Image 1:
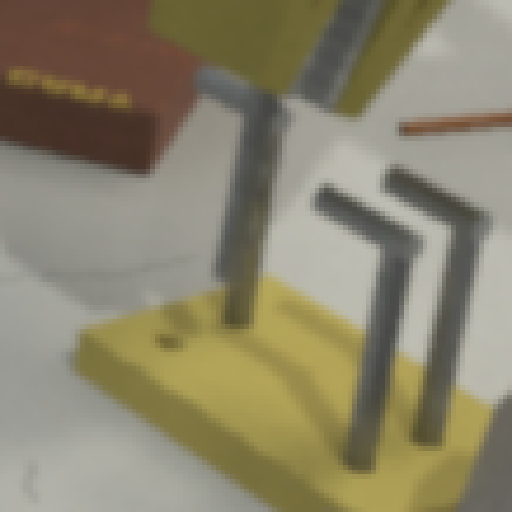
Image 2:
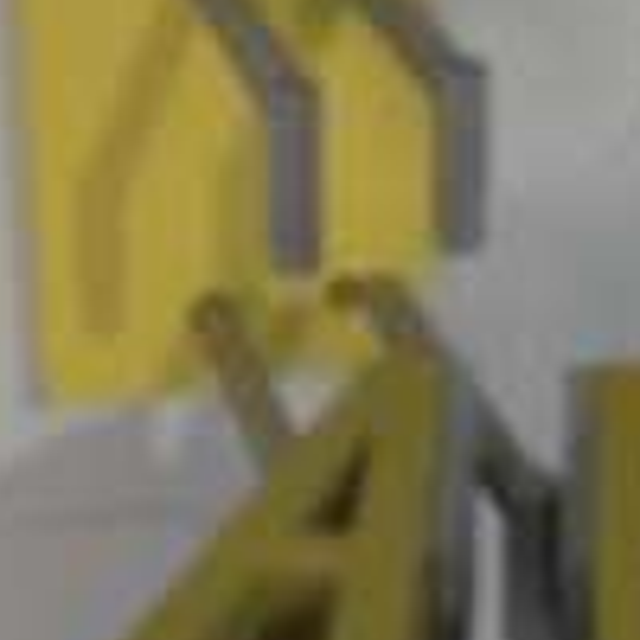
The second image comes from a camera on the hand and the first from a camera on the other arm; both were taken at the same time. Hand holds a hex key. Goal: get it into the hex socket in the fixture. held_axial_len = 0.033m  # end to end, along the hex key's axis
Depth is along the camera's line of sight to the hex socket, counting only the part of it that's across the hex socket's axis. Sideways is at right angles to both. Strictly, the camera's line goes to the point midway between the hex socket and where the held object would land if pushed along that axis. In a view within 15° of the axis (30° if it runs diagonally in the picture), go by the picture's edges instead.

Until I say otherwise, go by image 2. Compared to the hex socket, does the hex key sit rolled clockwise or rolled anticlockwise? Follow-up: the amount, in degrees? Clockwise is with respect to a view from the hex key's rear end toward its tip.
Hard to tell from this view: somewhere between 30° clockwise and 5° anticlockwise. A closer look or another angle would help.

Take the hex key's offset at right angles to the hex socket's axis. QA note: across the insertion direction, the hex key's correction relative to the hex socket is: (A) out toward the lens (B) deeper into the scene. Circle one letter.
B

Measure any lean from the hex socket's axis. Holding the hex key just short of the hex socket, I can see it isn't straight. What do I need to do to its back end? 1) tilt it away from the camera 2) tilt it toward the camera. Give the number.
1

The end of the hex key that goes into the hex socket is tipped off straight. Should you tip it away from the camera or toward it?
toward
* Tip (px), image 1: [228, 279]
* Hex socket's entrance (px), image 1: [170, 342]
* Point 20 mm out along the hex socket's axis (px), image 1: [194, 185]
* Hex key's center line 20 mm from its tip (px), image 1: [259, 119]
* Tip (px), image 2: [378, 290]
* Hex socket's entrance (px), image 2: [344, 293]
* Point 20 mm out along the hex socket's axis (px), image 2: [423, 423]
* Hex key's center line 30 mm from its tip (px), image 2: [525, 500]
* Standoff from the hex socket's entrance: 11 mm
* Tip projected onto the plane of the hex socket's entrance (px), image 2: [336, 223]
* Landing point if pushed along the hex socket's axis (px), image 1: [213, 367]
